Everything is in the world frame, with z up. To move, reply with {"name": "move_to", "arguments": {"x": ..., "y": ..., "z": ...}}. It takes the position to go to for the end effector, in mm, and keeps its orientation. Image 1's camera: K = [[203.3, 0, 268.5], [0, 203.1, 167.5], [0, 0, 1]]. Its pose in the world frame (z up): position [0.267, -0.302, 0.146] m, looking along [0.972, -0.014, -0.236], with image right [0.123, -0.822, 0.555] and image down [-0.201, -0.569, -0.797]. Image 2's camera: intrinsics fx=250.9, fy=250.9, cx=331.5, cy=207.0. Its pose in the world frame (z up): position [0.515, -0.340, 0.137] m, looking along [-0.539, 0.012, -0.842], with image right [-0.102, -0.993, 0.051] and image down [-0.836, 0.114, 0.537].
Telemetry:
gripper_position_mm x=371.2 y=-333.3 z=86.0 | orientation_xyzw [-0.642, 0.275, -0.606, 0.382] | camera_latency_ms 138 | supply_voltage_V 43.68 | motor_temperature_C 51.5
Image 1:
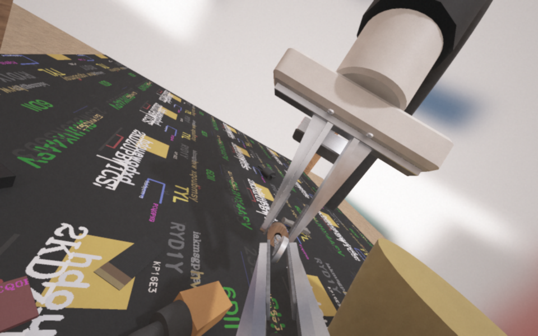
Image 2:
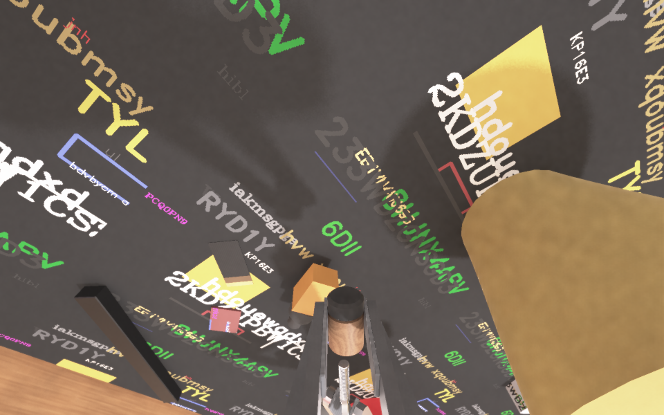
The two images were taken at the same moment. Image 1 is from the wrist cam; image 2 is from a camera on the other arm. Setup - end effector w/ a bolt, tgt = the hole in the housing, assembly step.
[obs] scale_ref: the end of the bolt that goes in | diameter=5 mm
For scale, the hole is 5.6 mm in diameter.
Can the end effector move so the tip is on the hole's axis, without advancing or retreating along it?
{"name": "move_to", "arguments": {"x": 370.9, "y": -334.5, "z": 85.5}}

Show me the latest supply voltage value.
43.68 V
